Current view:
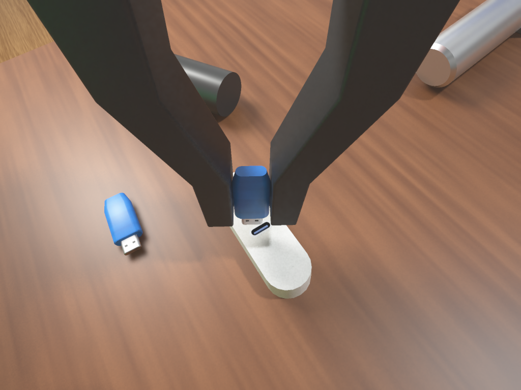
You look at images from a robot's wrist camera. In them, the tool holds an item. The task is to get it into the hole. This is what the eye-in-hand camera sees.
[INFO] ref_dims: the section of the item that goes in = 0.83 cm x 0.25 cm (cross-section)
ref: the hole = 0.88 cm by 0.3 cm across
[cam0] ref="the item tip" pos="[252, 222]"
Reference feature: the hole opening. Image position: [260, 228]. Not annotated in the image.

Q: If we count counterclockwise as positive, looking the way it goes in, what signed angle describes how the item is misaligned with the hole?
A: -29°
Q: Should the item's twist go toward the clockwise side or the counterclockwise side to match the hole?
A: counterclockwise
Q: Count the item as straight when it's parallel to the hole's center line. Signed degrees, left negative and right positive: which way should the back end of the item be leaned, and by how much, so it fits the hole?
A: -7°
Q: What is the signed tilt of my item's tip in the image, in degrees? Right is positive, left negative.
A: -7°
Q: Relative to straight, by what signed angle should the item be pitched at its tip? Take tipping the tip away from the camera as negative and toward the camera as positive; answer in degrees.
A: -2°
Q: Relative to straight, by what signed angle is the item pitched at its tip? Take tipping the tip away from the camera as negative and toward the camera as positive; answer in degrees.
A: +2°
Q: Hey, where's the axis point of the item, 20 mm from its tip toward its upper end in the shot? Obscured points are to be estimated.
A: [251, 193]
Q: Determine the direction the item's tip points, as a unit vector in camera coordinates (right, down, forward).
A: [-0.01, 0.59, 0.81]
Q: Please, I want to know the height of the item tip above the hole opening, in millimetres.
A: 6.9
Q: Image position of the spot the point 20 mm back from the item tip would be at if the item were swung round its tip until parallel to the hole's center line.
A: [245, 196]
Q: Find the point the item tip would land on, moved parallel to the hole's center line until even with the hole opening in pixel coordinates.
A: [253, 229]
